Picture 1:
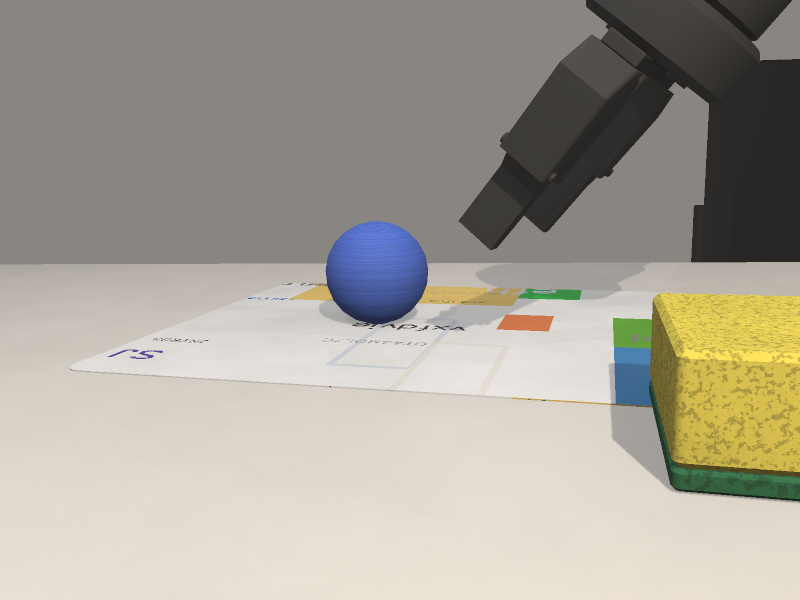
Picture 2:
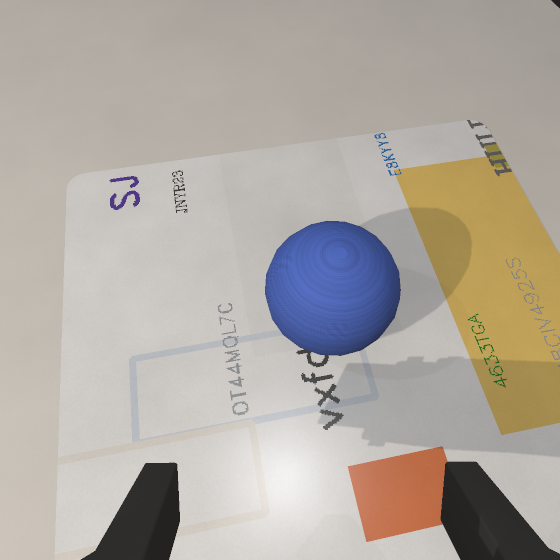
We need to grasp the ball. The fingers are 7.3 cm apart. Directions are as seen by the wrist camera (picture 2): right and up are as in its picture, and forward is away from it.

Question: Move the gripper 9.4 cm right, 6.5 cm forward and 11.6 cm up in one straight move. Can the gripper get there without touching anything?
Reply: No

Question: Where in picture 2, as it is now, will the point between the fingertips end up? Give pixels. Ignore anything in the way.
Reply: [525, 144]

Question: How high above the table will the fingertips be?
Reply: 5.2 cm

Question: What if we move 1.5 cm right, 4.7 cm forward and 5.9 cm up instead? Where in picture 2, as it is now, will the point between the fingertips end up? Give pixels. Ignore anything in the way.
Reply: [342, 280]

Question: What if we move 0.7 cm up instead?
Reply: [311, 467]

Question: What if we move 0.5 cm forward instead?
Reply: [309, 483]
